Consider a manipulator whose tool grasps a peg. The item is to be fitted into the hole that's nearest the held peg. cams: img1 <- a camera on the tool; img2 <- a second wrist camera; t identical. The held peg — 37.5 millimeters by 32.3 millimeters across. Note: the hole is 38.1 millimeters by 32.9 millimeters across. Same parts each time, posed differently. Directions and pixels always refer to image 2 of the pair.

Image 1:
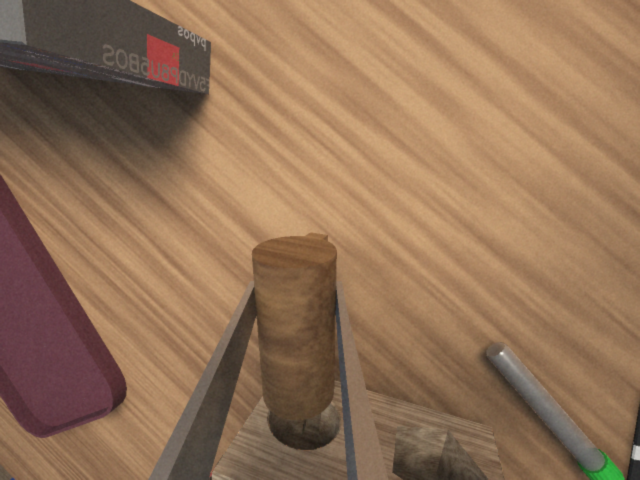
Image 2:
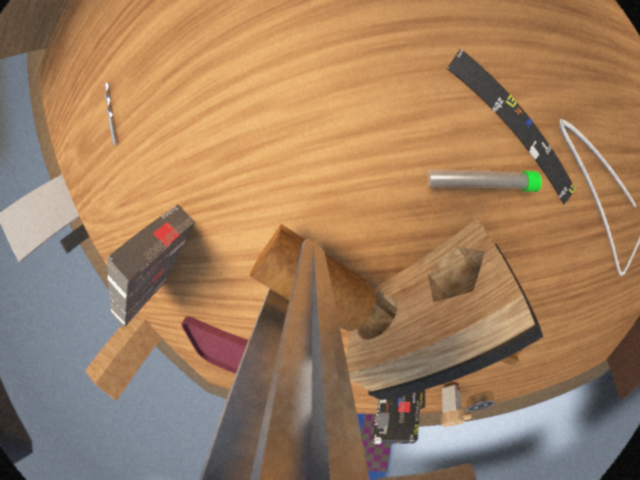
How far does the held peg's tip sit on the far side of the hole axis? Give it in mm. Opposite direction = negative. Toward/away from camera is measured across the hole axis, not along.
2.8
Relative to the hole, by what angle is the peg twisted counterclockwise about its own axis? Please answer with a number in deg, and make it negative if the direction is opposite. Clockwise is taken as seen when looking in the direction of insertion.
-8.4

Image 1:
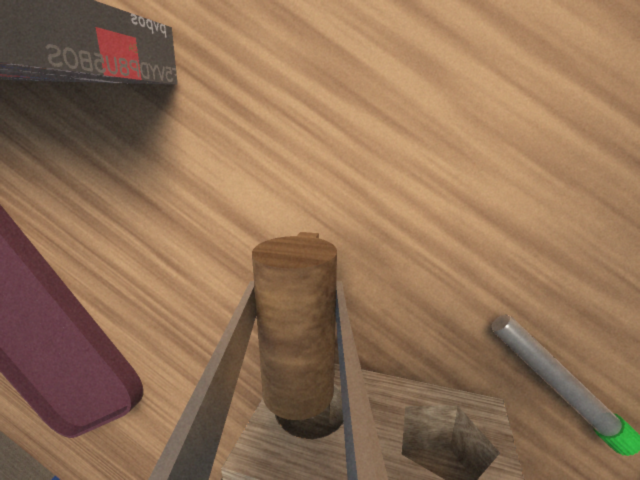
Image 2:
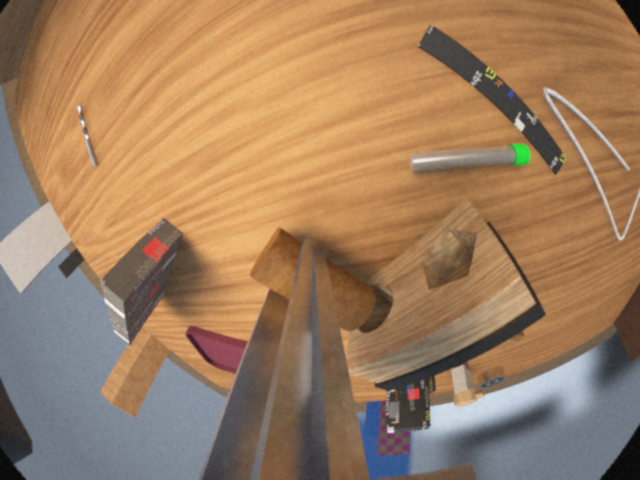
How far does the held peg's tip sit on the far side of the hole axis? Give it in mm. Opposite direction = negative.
3.4
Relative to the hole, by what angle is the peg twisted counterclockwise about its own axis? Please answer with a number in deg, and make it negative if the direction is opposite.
3.4

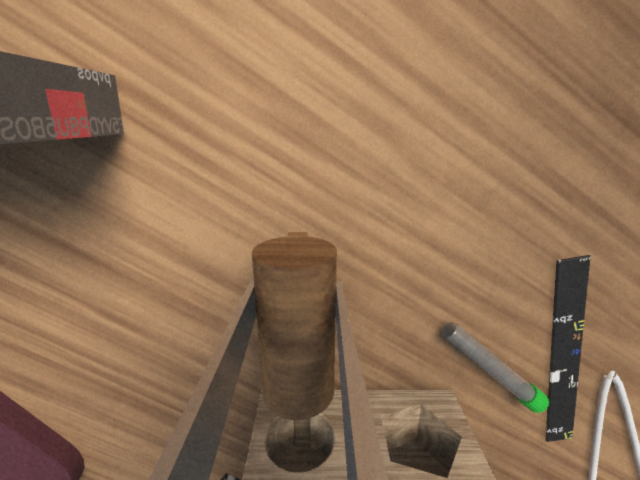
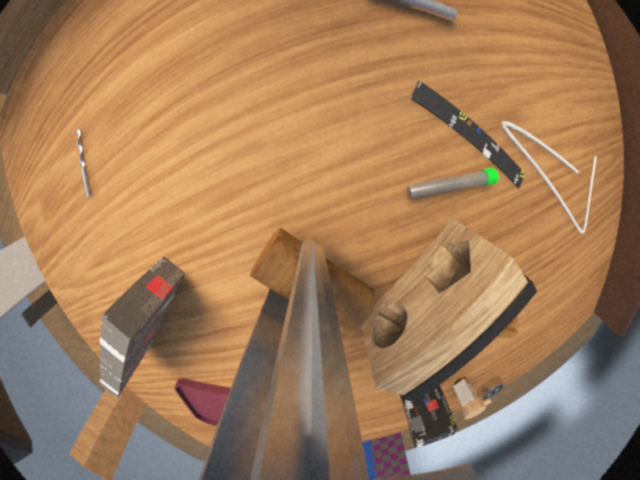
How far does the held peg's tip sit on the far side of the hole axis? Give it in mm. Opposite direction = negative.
0.0
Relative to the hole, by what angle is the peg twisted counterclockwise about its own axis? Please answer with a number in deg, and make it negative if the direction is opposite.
0.0

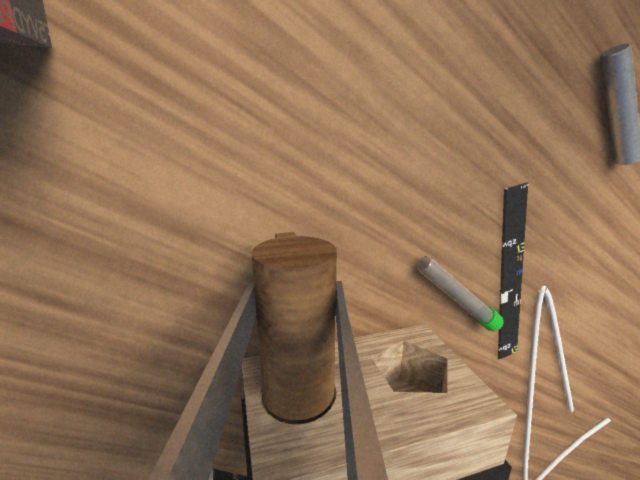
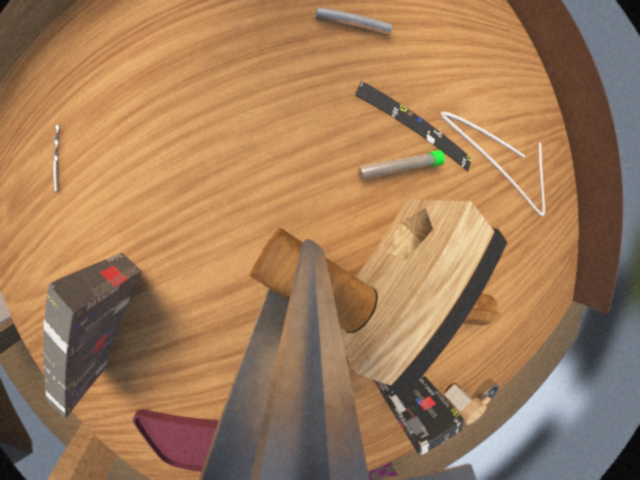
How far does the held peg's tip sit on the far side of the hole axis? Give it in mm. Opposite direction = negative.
0.2
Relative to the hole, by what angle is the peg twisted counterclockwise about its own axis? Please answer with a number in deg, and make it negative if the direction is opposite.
0.0
